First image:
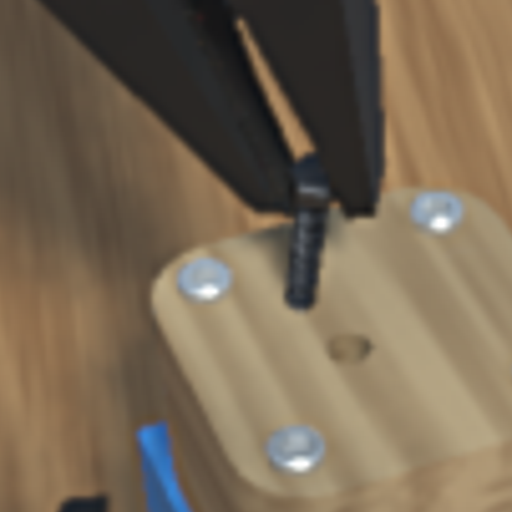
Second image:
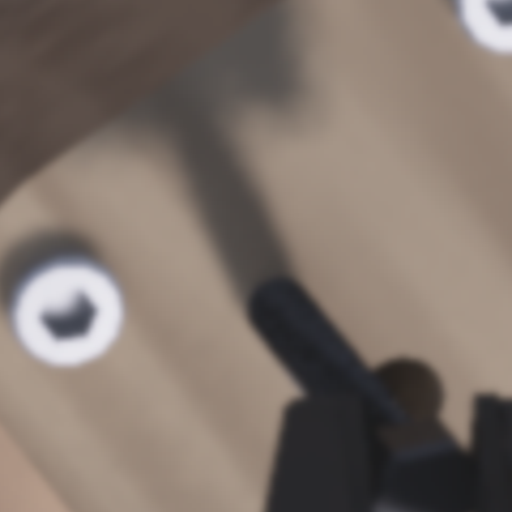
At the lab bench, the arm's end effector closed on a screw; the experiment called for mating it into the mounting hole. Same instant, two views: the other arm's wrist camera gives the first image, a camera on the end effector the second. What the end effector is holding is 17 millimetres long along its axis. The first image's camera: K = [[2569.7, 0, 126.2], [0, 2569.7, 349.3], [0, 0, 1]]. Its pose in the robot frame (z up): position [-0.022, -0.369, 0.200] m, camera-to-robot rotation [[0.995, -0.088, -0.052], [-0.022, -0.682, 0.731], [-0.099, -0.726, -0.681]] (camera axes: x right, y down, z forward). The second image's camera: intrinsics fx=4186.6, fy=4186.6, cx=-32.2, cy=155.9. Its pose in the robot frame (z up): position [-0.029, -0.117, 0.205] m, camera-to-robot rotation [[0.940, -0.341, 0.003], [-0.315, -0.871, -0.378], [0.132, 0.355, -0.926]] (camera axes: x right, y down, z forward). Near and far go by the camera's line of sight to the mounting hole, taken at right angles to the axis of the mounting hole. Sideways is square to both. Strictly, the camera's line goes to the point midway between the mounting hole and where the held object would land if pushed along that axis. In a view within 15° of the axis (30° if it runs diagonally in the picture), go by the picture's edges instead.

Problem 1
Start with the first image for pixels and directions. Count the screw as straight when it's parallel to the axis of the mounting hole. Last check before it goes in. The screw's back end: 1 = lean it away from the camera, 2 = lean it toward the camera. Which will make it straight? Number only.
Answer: 1
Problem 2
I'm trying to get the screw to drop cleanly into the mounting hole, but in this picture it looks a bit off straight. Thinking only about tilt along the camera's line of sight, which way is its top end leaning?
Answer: Toward the camera
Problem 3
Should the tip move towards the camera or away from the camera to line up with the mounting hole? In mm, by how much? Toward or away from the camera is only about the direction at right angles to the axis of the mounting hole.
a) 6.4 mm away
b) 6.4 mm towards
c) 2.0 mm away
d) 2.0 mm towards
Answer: b
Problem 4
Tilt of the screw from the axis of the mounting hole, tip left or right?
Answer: Left
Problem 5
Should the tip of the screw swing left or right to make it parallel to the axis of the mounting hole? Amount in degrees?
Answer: 8 deg right
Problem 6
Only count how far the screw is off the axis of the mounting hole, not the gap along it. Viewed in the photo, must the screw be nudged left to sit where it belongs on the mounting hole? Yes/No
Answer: No
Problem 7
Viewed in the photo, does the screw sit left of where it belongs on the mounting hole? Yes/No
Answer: Yes
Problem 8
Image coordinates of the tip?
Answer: (300, 300)
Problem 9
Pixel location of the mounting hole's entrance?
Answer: (348, 348)
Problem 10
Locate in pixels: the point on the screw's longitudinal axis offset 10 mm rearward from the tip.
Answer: (309, 226)
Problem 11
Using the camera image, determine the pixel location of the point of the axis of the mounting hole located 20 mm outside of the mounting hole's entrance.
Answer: (339, 175)
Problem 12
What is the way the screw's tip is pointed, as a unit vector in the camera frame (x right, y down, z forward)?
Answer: [-0.03, 0.64, 0.77]
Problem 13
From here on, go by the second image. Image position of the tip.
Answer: (275, 305)
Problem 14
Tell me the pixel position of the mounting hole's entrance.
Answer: (399, 399)
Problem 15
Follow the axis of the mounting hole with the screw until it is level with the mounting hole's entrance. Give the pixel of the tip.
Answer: (274, 301)
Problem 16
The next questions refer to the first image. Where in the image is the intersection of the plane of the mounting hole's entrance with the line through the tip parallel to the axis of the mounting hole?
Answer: (300, 303)
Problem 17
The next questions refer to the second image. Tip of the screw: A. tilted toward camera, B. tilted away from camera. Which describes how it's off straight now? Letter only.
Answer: A
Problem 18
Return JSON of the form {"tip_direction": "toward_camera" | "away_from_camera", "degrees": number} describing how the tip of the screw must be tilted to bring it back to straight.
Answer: {"tip_direction": "away_from_camera", "degrees": 9}
